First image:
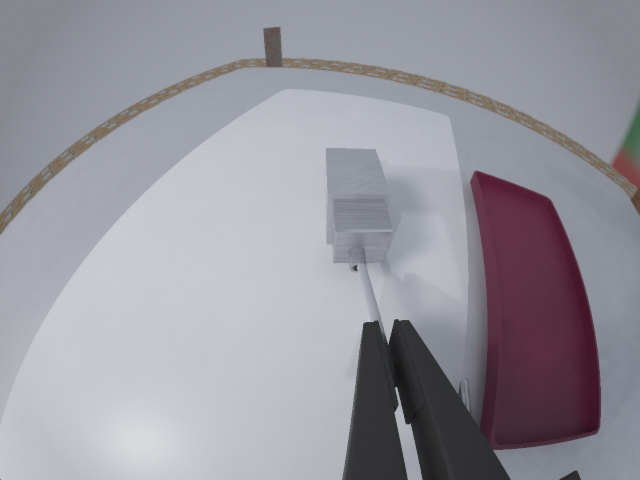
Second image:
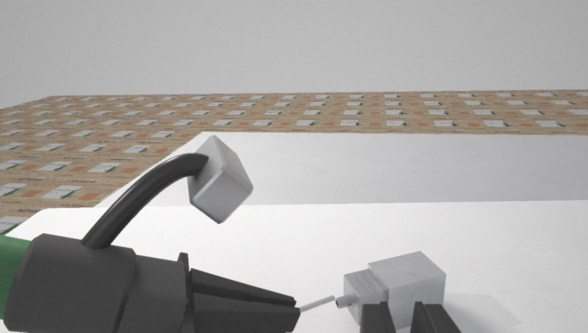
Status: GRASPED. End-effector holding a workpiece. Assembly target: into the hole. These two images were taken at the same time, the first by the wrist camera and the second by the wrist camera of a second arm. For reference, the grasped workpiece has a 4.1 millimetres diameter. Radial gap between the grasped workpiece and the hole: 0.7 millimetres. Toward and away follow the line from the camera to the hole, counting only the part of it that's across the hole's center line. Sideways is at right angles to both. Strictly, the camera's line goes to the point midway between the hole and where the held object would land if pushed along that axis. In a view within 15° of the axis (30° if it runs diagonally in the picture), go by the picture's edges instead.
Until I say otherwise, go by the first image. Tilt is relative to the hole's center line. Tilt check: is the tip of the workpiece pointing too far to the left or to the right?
left
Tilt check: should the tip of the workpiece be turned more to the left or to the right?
right
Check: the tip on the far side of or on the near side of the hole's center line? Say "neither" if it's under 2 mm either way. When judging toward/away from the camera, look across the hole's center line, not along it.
Near side
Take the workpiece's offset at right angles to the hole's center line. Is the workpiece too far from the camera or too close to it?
Too close to the camera, by 6.1 mm.
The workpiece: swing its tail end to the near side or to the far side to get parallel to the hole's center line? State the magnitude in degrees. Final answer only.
Near side, 2°
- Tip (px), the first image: [360, 263]
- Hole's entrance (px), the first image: [358, 267]
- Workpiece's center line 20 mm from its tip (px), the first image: [372, 304]
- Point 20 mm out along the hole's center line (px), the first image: [362, 307]
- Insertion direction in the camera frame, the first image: [-0.01, -0.76, 0.65]
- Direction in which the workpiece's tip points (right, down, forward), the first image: [-0.14, -0.76, 0.64]
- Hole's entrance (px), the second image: [337, 303]
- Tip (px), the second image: [334, 297]
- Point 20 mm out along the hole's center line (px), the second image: [311, 310]
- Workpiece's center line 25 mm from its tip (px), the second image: [303, 308]
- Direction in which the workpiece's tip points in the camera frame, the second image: [0.91, -0.20, 0.38]
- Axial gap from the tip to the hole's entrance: 2.0 mm
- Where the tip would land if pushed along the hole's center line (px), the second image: [337, 296]
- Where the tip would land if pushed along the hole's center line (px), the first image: [360, 259]
